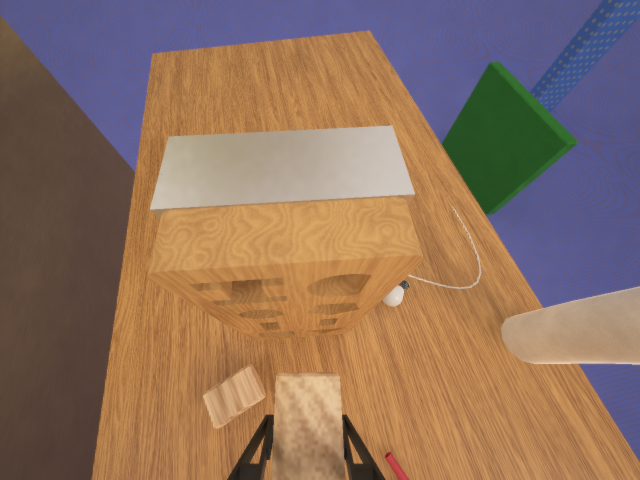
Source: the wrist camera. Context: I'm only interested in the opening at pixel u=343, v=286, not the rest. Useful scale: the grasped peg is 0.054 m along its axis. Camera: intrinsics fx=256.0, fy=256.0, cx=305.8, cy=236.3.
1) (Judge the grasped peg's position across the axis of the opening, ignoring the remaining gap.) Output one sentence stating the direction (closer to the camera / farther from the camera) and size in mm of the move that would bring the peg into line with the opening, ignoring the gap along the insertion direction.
Move it 10.4 mm closer to the camera.
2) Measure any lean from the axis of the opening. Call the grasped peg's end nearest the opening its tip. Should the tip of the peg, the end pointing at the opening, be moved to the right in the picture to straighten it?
No
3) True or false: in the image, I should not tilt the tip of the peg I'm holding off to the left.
False
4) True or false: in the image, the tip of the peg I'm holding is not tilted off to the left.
True
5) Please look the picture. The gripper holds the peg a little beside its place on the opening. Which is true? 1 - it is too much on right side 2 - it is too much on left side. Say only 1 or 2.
2
